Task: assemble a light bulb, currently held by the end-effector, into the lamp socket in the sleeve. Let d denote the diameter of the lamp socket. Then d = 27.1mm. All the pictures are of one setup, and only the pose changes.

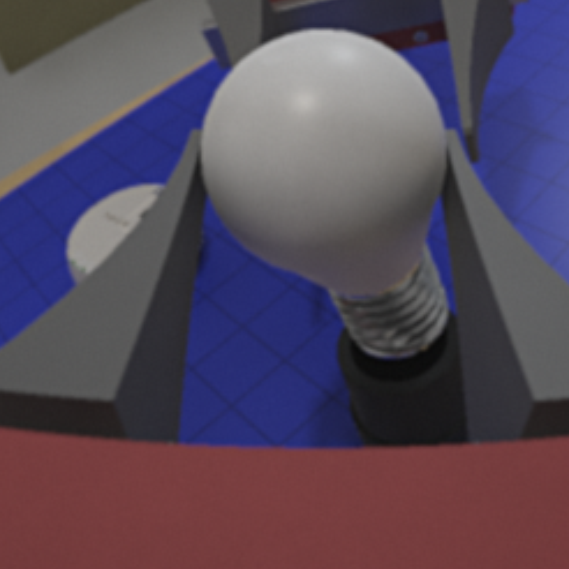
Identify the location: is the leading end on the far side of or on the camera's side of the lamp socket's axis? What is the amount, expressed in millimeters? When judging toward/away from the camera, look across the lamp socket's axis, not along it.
5.2 mm to the camera's side
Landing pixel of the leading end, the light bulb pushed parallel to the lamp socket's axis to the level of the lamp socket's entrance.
(409, 353)

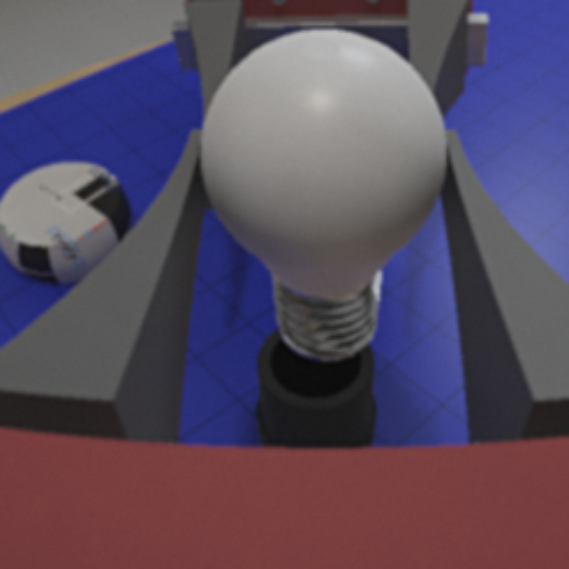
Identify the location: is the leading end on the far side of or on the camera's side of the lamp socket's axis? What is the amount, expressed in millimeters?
9.0 mm to the camera's side
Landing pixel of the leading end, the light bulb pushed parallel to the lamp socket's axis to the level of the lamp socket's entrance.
(327, 385)

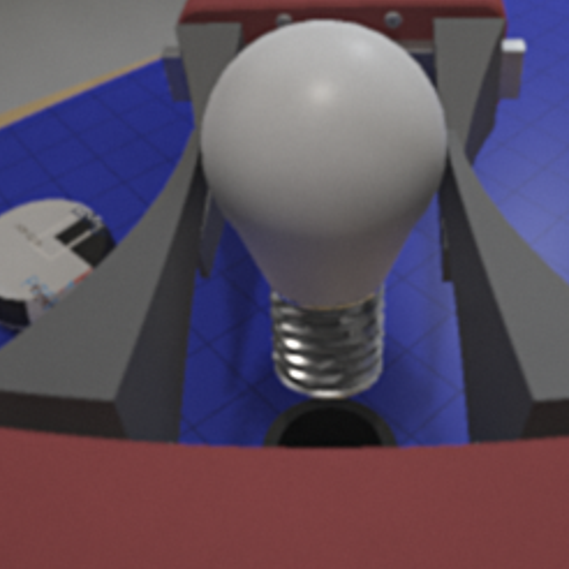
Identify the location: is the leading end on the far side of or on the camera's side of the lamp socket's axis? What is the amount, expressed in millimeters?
9.2 mm to the far side
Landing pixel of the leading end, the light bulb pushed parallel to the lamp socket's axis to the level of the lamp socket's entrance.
(327, 421)

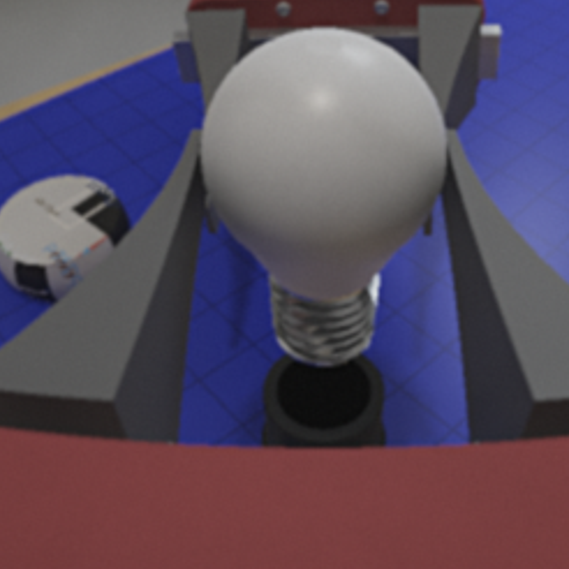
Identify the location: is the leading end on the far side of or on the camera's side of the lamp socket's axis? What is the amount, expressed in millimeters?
0.0 mm
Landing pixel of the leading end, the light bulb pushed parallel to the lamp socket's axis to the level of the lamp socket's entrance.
(323, 389)

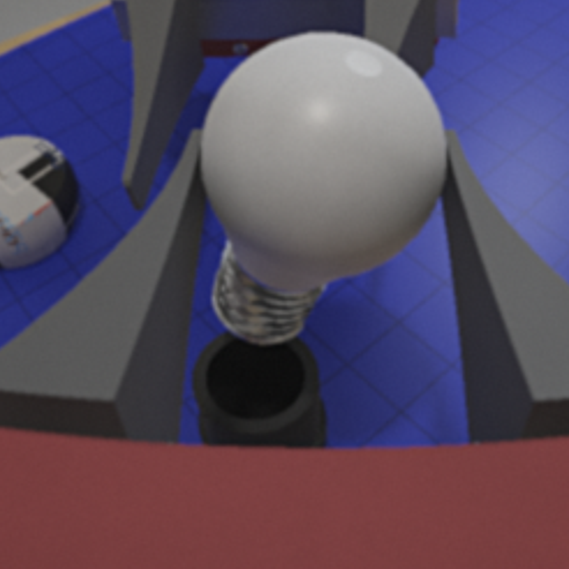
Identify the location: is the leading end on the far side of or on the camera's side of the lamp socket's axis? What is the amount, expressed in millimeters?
10.7 mm to the far side
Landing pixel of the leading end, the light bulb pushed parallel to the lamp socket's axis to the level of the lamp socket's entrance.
(263, 341)

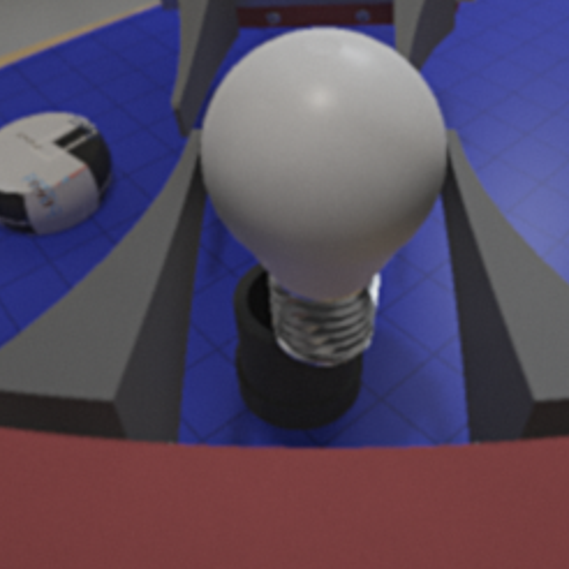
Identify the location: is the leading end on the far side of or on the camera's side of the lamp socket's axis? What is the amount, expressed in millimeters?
15.5 mm to the camera's side
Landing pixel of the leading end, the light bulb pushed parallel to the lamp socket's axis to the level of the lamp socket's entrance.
(323, 340)

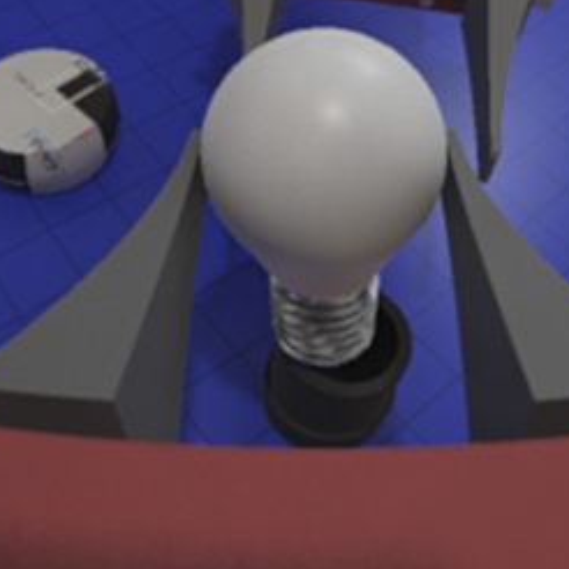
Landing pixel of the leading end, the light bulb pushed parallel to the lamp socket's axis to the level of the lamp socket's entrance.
(322, 333)

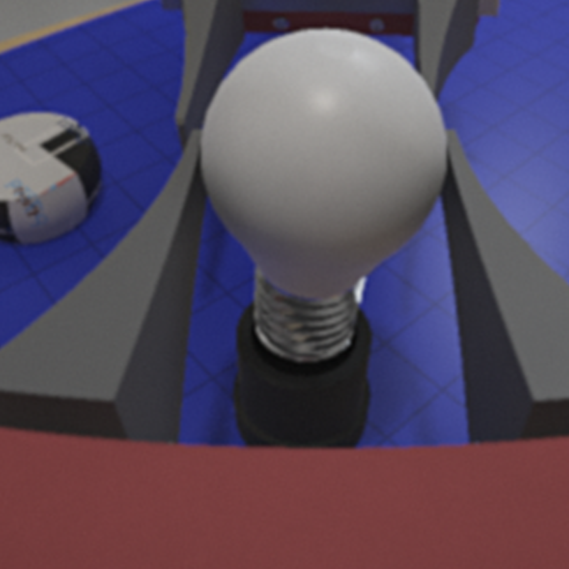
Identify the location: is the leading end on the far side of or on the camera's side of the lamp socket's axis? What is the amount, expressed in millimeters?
2.4 mm to the far side
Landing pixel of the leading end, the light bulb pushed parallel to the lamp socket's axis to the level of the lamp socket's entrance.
(304, 325)
